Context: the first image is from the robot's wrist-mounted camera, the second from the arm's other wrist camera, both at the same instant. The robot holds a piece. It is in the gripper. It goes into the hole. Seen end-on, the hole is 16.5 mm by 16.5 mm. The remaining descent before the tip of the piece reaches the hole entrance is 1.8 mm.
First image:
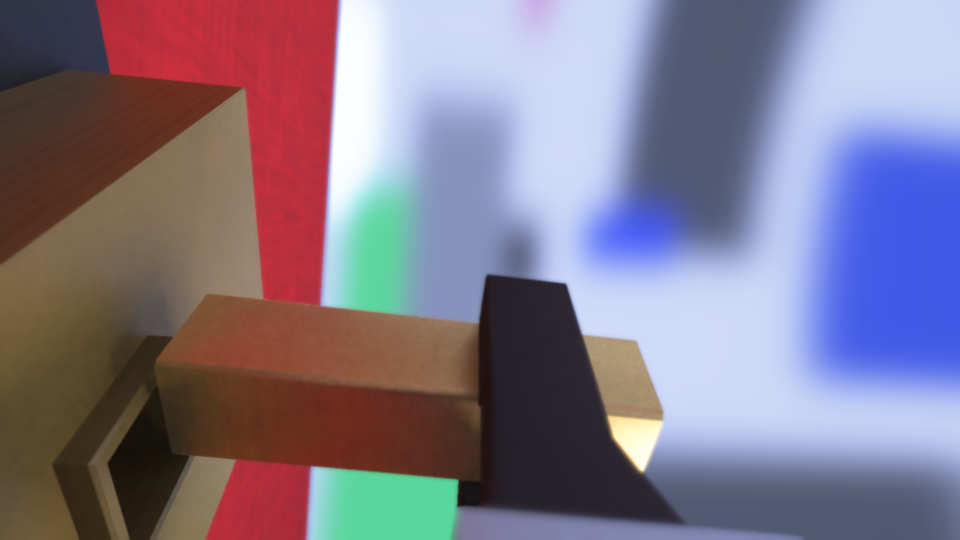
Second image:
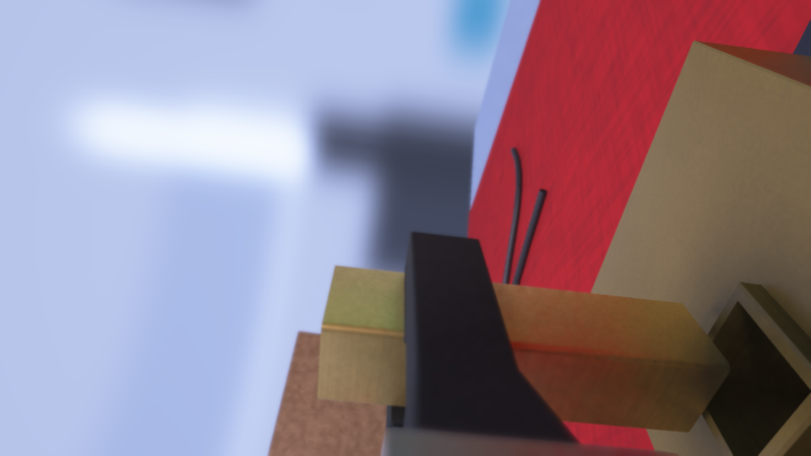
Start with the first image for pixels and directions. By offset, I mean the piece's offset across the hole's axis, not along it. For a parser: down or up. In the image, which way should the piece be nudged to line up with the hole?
down

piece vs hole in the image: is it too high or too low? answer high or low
high

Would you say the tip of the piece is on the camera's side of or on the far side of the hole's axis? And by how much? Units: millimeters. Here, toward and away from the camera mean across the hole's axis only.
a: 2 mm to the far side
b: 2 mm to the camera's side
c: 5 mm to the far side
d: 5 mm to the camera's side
a

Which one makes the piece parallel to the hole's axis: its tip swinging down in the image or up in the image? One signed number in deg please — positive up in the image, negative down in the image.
-3

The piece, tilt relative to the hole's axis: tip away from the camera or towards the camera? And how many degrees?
away, 2 degrees

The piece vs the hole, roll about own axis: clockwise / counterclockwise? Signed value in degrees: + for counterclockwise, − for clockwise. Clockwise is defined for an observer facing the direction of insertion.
1
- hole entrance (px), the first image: (156,457)
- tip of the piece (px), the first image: (192,370)
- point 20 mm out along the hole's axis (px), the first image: (328,462)
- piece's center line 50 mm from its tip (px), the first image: (577,409)
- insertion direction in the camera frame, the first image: [-0.99, -0.07, -0.12]
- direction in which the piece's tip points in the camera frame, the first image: [-0.99, -0.11, -0.07]
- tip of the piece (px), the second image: (683,365)
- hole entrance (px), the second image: (740,383)
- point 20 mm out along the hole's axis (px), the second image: (598,364)
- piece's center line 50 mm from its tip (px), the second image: (376,334)
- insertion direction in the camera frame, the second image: [0.99, 0.14, 0.00]
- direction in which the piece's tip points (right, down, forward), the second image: [0.99, 0.11, 0.07]
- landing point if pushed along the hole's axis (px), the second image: (694,367)
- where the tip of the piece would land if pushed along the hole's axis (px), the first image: (177,370)
